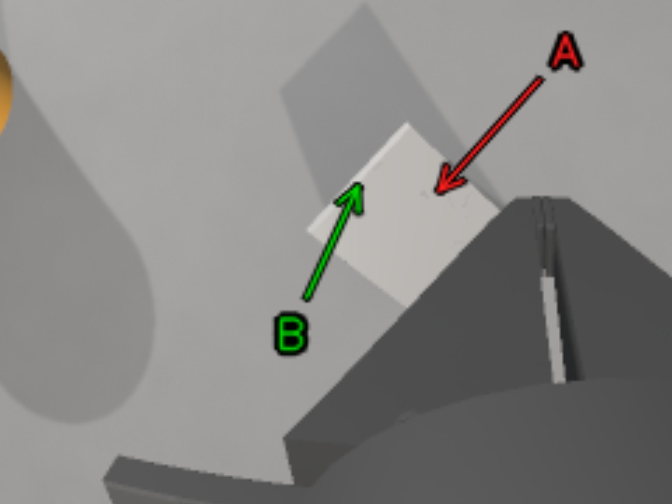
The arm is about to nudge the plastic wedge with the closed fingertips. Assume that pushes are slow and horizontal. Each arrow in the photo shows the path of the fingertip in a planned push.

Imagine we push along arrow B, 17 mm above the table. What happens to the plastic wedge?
It slides, and turns clockwise by about 35° (seen from above).
